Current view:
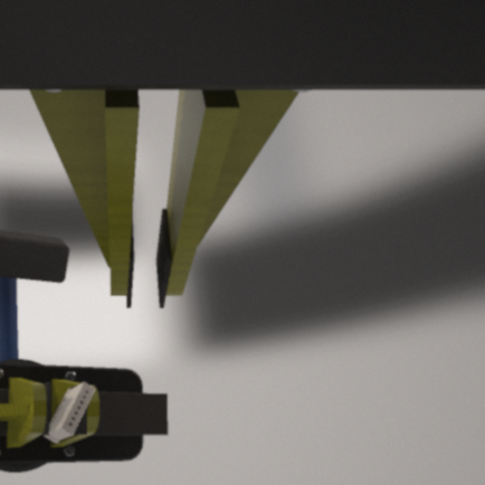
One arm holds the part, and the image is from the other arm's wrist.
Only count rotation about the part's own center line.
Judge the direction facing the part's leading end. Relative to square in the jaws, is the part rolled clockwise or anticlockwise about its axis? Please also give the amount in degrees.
Clockwise, 29°
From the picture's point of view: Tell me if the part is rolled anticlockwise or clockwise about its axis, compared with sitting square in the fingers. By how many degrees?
Clockwise, 29°
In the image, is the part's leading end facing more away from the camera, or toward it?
Toward
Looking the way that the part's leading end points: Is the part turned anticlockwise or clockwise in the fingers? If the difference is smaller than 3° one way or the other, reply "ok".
Anticlockwise
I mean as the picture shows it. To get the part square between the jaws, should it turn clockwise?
No
